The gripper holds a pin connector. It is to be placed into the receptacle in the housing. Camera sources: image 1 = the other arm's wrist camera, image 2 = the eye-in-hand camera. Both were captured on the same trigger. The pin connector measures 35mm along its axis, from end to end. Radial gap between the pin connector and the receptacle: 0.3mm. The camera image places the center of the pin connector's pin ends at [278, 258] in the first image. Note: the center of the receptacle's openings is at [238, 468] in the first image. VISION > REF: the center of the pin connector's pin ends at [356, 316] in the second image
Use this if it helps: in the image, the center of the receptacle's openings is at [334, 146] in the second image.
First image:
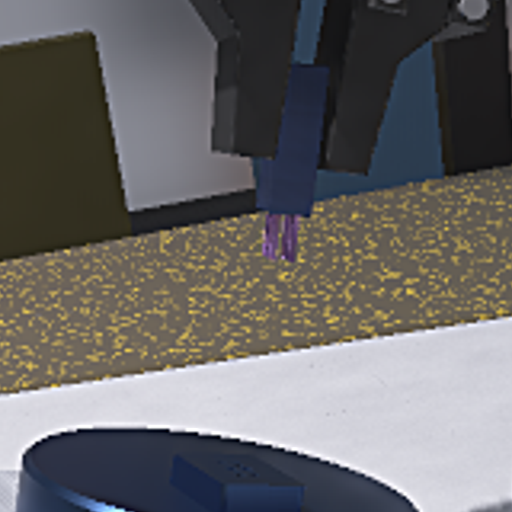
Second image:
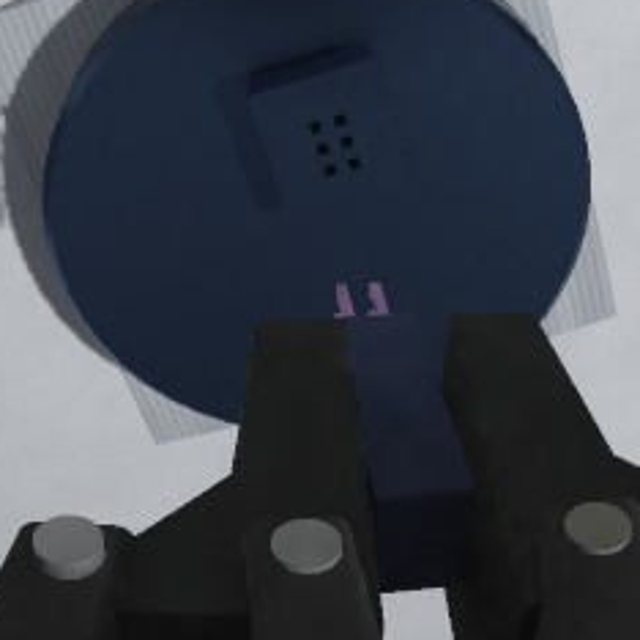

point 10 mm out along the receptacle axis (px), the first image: [247, 418]
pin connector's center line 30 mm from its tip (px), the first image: [297, 93]
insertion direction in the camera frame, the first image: [-0.16, 0.97, 0.19]
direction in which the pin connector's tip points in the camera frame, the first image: [-0.10, 0.97, 0.23]
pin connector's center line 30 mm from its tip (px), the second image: [408, 506]
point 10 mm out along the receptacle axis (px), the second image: [340, 180]
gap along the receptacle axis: 41 mm
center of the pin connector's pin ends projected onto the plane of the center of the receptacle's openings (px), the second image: [330, 147]
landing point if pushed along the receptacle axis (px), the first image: [241, 468]

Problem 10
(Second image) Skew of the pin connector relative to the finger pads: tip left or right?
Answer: left

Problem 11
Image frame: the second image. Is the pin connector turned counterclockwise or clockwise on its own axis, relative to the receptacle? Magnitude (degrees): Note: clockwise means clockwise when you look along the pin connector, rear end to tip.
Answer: clockwise, 18 degrees

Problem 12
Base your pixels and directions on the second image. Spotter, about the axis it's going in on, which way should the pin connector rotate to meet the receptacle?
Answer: Counterclockwise

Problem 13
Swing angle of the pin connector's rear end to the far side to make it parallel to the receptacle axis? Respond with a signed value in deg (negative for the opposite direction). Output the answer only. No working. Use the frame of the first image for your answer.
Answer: 2
